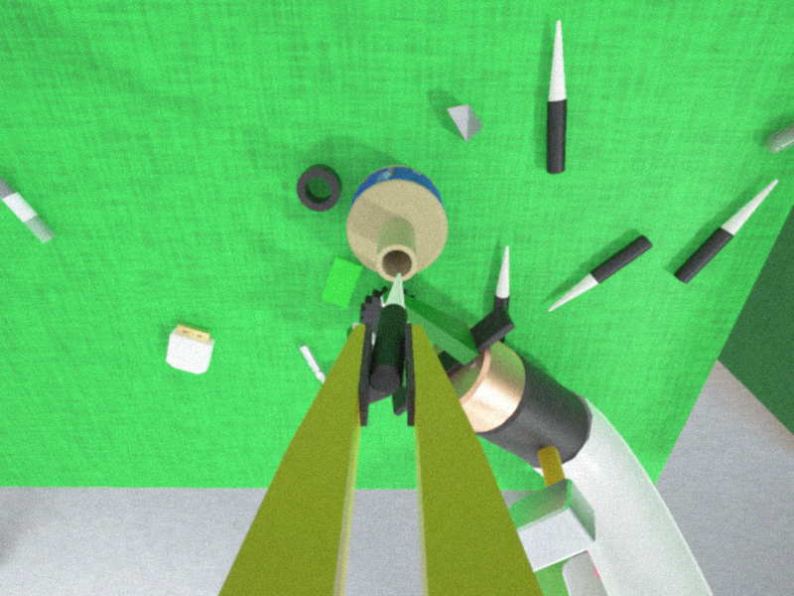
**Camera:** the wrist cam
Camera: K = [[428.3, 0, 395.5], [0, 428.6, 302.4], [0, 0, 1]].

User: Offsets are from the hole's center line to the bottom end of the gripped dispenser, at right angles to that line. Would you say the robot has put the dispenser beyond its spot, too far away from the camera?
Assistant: No

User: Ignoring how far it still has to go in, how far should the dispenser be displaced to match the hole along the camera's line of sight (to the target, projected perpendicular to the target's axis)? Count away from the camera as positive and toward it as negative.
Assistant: +3 mm

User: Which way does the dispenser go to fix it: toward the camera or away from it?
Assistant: Away from the camera, 3 mm.

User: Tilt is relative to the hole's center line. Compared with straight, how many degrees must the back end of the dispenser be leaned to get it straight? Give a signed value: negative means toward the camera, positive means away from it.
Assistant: +3°

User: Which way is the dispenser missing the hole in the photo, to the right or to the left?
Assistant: It's missing it to the right.

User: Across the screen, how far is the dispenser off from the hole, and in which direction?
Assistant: 1 mm to the right

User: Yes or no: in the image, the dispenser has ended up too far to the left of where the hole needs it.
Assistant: No

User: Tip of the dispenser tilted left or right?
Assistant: Right
